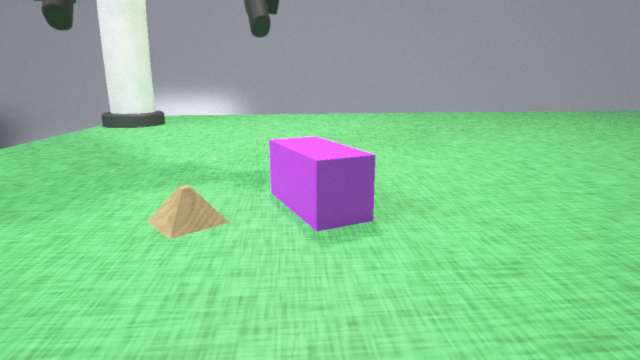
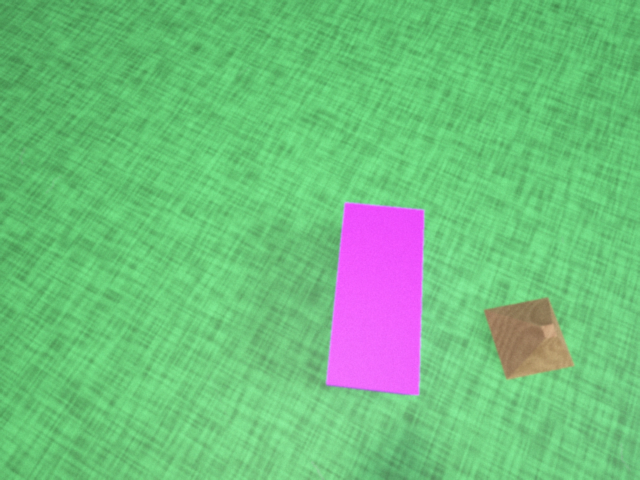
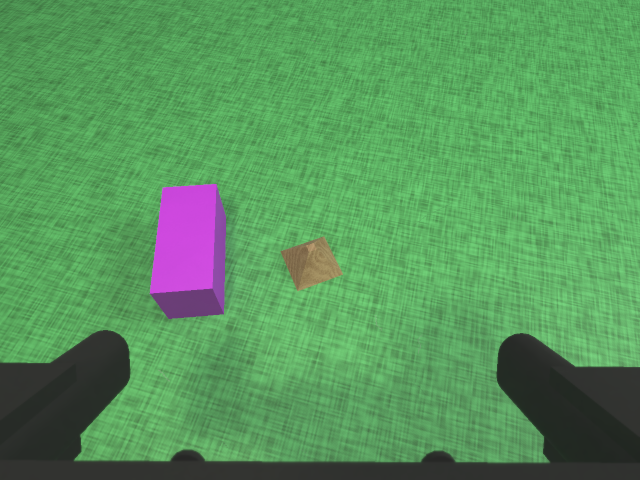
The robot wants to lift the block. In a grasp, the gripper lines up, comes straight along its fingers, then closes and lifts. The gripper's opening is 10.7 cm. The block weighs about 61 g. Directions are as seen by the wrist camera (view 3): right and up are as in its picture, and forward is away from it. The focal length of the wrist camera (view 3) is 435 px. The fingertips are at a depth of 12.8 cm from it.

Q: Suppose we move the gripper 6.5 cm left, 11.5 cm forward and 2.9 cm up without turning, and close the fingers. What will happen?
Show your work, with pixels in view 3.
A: Open fingertips: (103, 251) and (296, 253)
Their height above the table: 1.9 cm
Way in: clear.
The fingers overlap it by 2.6 cm from their tips.
Width at the pads: 3.1 cm
Once gripped, the pads press on it about 5° from head-on.
Weight: about 61 g
Center of mass: (193, 250)
The pads can hold that.
Answer: It's held firmly, and lifts cleanly.

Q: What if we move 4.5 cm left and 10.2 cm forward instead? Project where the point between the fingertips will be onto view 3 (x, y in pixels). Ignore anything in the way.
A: (232, 307)

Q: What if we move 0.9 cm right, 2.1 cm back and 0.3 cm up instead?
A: (348, 371)

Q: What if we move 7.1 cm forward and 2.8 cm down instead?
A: (316, 379)
